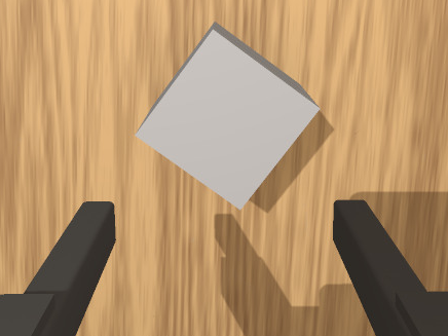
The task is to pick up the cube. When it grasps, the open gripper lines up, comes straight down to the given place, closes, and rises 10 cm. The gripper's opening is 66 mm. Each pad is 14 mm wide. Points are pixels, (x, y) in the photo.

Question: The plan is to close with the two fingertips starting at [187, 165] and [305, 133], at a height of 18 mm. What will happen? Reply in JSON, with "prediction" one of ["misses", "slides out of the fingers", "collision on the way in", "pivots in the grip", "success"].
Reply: {"prediction": "slides out of the fingers"}
